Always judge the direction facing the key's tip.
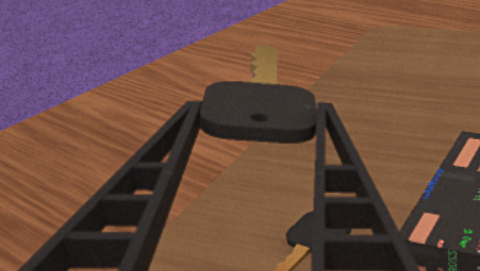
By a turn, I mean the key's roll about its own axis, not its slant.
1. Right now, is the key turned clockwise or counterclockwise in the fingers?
counterclockwise
